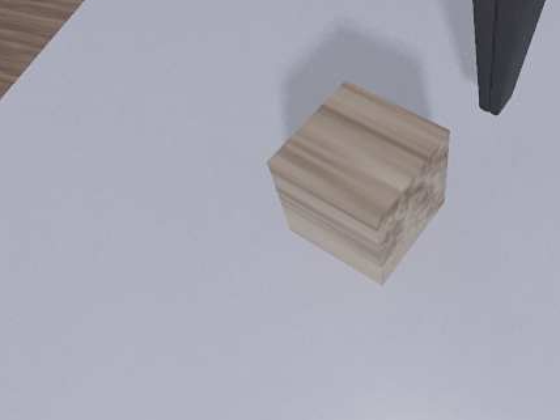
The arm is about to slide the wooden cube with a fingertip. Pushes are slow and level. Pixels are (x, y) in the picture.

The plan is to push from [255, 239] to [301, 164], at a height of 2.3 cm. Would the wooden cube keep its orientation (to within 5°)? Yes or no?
No
